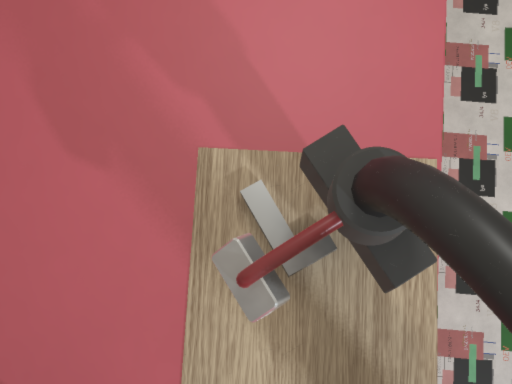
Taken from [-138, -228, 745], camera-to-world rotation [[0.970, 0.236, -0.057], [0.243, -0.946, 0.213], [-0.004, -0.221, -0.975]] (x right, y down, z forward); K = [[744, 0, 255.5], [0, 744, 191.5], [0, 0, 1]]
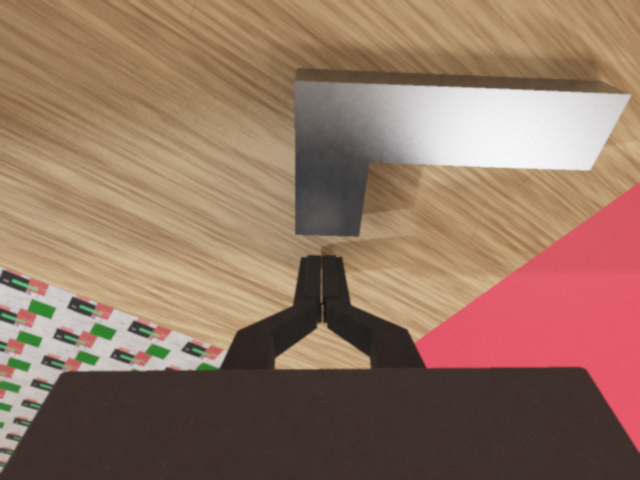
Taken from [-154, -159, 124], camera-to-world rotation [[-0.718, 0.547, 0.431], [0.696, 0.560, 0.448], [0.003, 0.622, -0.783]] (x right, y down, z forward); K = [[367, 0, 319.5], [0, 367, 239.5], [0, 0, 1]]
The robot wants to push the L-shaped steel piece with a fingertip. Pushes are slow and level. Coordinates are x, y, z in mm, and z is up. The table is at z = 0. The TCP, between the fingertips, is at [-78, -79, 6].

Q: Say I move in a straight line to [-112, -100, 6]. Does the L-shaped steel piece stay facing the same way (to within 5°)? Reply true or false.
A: false

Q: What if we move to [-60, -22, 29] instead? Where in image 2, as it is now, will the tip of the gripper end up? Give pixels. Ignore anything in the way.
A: [376, 383]

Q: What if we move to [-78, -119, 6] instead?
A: [249, 214]

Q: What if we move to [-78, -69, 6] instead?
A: [336, 280]
